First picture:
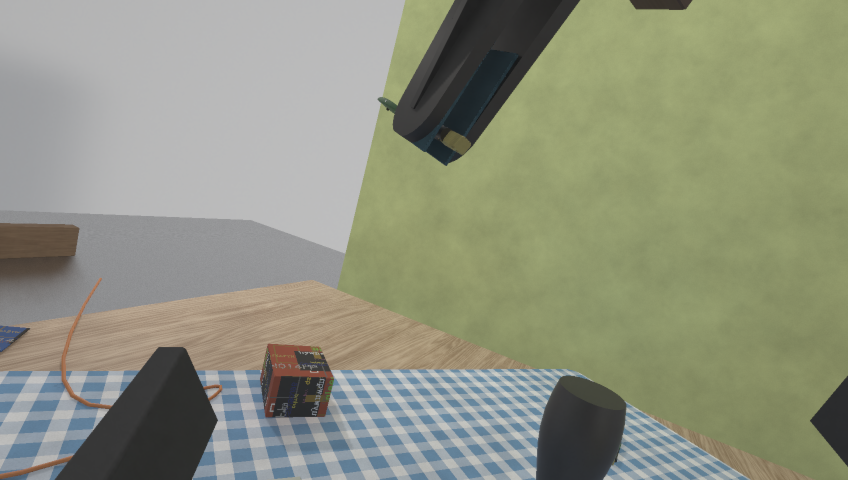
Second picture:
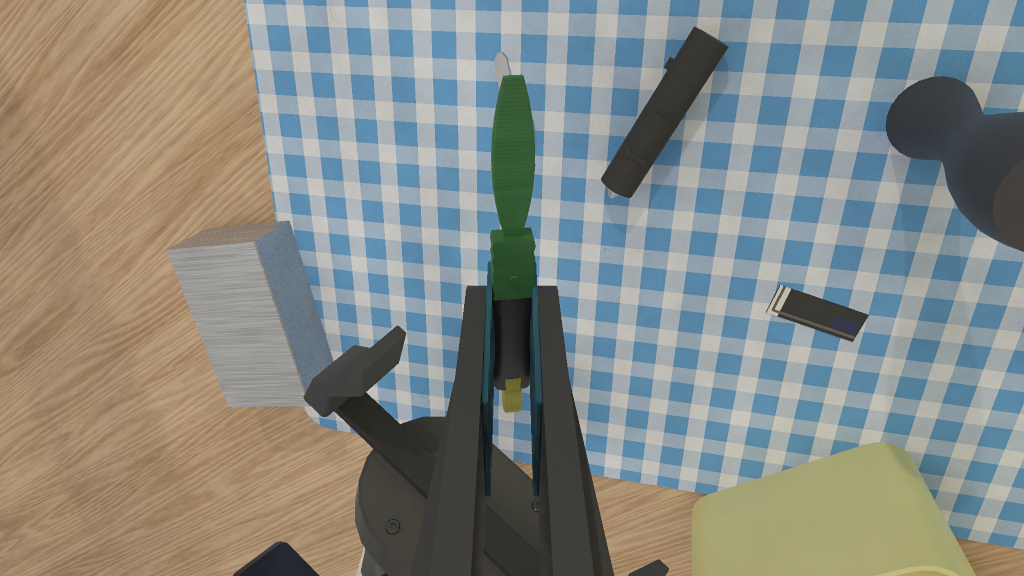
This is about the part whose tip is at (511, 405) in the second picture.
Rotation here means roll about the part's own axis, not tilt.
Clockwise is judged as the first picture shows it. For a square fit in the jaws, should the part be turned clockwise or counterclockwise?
counterclockwise
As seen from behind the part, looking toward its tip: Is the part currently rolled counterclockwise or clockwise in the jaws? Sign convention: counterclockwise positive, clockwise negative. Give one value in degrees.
7
